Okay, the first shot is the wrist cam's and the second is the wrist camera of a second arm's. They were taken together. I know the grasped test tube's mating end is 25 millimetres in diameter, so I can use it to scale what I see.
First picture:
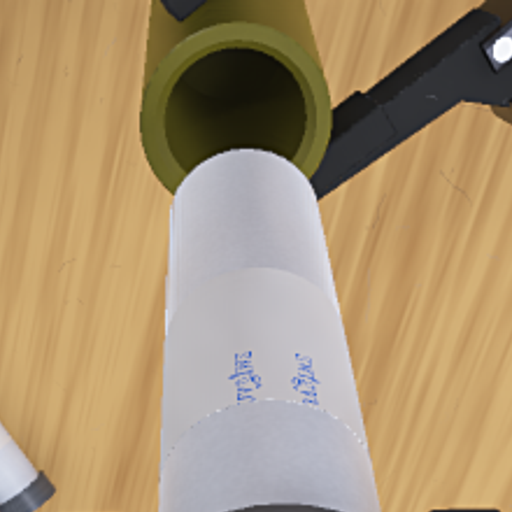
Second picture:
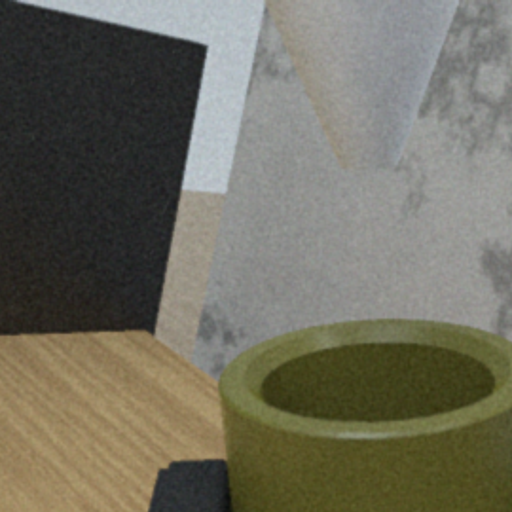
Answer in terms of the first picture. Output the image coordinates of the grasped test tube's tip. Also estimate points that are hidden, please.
[239, 171]

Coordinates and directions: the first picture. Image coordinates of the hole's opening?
[235, 125]

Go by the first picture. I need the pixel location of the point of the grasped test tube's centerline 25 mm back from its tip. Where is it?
[244, 229]

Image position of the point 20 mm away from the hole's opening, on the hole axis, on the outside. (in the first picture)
[238, 163]

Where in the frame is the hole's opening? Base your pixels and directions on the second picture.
[375, 367]

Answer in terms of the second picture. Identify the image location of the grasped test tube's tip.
[369, 165]

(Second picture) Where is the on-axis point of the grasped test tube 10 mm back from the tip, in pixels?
[365, 66]

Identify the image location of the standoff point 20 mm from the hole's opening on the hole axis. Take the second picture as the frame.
[370, 198]

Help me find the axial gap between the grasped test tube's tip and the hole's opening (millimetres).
24 mm

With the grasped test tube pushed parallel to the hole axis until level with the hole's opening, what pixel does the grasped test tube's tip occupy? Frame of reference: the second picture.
[375, 367]

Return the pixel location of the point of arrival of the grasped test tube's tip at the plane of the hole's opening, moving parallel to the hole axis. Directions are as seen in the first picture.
[235, 125]

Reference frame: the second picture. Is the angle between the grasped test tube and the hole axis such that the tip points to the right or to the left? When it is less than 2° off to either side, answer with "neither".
neither
